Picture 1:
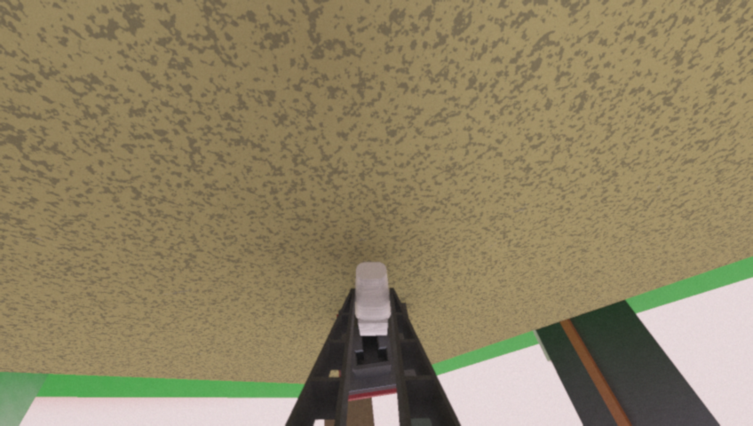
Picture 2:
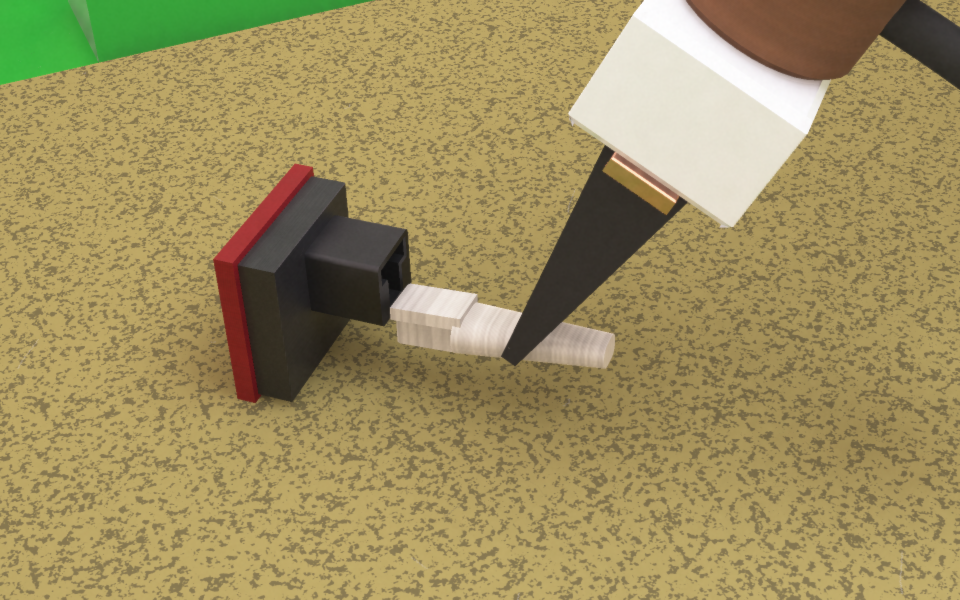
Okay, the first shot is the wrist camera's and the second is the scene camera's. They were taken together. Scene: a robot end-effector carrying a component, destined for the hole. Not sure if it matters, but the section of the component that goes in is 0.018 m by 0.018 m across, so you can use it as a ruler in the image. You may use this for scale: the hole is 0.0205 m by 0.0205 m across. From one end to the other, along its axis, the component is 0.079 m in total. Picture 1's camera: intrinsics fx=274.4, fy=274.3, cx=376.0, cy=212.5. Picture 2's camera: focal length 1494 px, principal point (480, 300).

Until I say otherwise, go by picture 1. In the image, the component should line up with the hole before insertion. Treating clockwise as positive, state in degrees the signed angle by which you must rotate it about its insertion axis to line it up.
-7°
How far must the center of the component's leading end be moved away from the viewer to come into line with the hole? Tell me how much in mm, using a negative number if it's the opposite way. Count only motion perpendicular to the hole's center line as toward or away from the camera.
-14.7
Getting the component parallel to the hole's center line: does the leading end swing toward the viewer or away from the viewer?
toward
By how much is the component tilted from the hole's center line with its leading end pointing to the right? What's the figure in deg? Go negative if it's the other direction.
1
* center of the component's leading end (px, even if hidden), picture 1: (373, 322)
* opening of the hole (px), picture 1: (370, 345)
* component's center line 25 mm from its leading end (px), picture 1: (373, 309)
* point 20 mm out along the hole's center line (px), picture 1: (370, 336)
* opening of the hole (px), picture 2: (395, 277)
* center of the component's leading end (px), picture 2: (400, 316)
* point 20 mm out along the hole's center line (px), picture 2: (446, 288)
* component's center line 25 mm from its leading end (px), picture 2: (464, 327)
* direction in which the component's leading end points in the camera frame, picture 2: [-0.94, -0.15, 0.30]
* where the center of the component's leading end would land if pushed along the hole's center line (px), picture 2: (393, 315)
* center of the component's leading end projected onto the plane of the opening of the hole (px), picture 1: (373, 323)
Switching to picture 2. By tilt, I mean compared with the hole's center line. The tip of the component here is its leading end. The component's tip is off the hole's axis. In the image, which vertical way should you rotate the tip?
Up
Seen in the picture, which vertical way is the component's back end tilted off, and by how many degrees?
Up, 3°
